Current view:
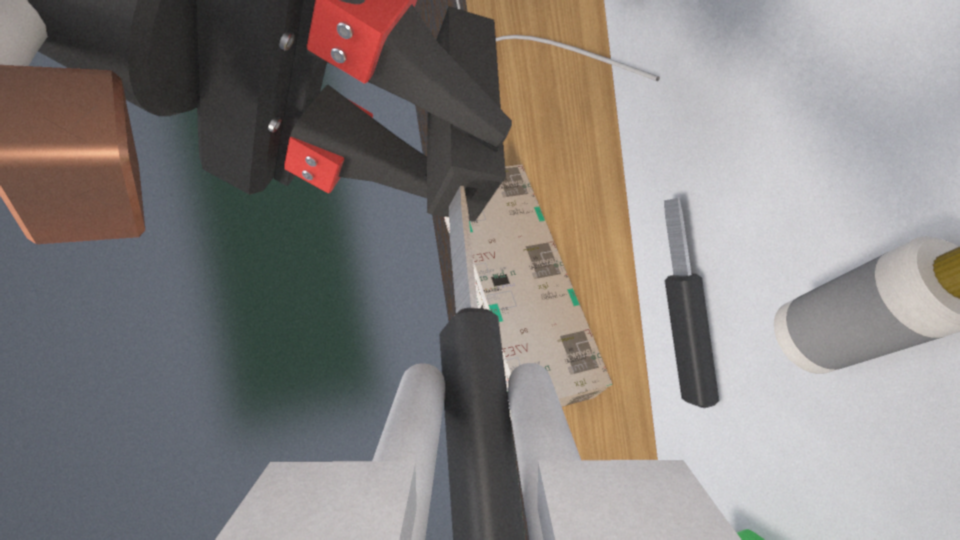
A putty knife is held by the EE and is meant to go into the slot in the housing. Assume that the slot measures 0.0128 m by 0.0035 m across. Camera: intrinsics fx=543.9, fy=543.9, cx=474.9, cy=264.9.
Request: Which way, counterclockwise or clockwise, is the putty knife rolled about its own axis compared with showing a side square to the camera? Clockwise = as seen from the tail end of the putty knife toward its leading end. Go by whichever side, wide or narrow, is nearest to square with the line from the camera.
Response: clockwise
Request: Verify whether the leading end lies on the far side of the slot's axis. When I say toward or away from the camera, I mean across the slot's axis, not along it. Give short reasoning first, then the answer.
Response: Leading end at (456, 196), slot at (464, 199)
Gap along the axis ≈ 2.0 mm
Pushed straight in, it lands at (455, 191)
Its miss has a component of 8.9 px to the near side
Scale that way ≈ 1.95 px/mm
Offset = 8.9 / 1.95 = 4.6 mm
=> no
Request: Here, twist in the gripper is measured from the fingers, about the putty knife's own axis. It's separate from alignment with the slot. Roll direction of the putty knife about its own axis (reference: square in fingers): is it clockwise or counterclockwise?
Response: clockwise
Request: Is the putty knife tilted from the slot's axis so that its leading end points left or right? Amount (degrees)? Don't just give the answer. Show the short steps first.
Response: Leading end at (456, 196)
50 mm back along its center line: (471, 365)
If it were straight, that would be at (459, 366)
The difference has a component of 12.1 px right
At about 4.07 px/mm, that's 12.1 / 4.07 = 3.0 mm
Its tail end leans asin(3.0 / 50) = 3° that way, so its leading end points left
=> 3° left
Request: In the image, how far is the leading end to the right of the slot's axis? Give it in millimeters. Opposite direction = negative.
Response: -2.5
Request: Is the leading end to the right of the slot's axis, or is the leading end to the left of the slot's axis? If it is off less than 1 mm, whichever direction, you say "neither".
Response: left
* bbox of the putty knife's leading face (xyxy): [449, 185, 463, 206]
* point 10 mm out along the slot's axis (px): (465, 228)
